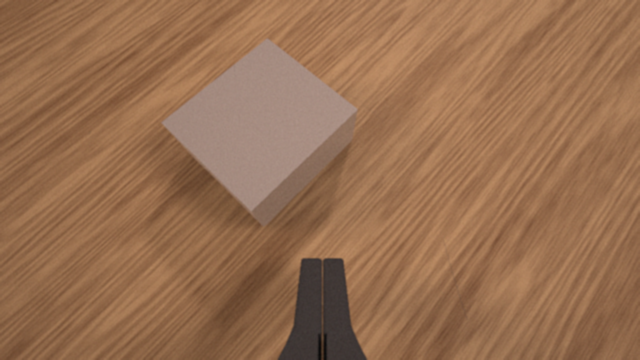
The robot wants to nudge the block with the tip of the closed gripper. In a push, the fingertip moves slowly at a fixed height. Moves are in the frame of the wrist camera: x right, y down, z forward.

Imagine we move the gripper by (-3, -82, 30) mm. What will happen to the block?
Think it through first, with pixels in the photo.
The push goes from (322, 279) to (316, 92).
In the photo, it goes mostly up.
The center of mass is at (265, 132). Projected to the push's height, it's at (264, 127).
The push's line passes right of the center of mass.
Pushing up, right of the center of mass, turns it counterclockwise.
Answer: It slides, and turns counterclockwise by about 35° (seen from above).
